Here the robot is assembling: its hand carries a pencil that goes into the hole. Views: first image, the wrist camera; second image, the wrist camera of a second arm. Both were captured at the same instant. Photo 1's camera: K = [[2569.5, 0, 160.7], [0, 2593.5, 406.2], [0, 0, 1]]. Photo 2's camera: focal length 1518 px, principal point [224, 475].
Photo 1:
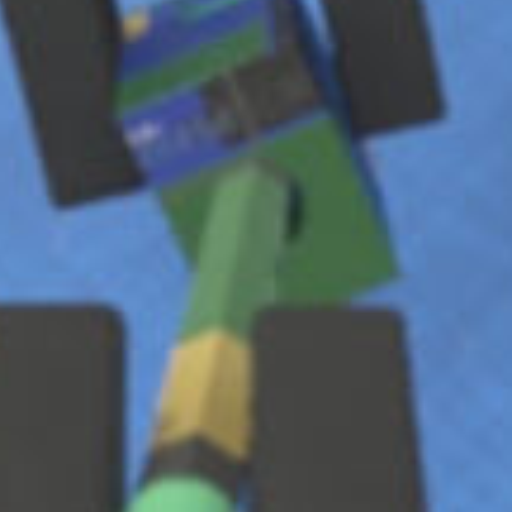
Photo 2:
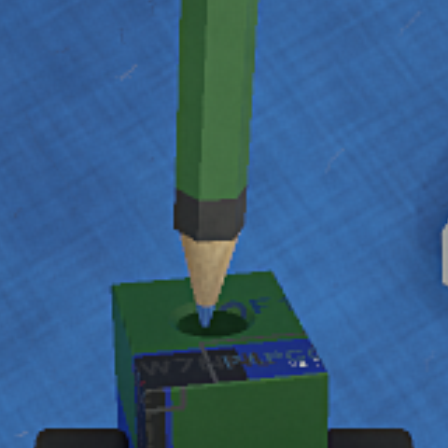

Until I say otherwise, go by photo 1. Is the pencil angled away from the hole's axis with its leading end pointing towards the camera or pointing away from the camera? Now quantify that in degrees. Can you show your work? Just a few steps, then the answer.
If it were straight, the pencil would be seen about 17° from end-on
It's seen about 14° from end-on
Its back end leans 17 - 14 = 3° towards the camera, so its leading end points away from the camera
So: away, 3°

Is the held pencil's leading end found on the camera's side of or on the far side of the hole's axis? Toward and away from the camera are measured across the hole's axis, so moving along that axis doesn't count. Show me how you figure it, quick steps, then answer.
Photo 1: leading end at [260, 165], hole at [266, 215]
Photo 2: leading end at [204, 325], hole at [212, 318]
Let g be the gap along the axis, d the offset away from photo 1's camera, and s the offset to the right in photo 1
s ≈ -0.2 mm
In photo 1 it looks -5.3 mm out along the axis: 0.31 g + 0.95 d = -5.3
In photo 2 it looks -0.8 mm out along the axis: 0.91 g + 0.42 d + 0.07 s = -0.8
Solving: g = 2.0 mm, d = -6.2 mm
So: camera's side

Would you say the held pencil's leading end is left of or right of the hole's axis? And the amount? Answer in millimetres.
left, 0.2 mm

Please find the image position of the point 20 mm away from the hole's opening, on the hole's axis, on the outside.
[271, 277]

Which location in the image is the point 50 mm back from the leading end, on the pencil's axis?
[232, 297]

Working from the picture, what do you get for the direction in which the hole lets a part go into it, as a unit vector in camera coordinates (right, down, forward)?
[0.01, -0.37, 0.93]

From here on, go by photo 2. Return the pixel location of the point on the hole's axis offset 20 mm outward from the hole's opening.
[209, 155]

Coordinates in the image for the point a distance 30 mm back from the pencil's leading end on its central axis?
[216, 70]

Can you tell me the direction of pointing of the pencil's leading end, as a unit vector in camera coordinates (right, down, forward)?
[-0.05, 0.82, 0.58]

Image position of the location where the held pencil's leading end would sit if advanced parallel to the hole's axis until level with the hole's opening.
[205, 341]

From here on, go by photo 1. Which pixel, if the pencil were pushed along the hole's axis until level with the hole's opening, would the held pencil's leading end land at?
[259, 159]

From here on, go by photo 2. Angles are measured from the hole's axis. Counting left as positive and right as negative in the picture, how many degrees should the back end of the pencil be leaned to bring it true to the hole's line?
3°
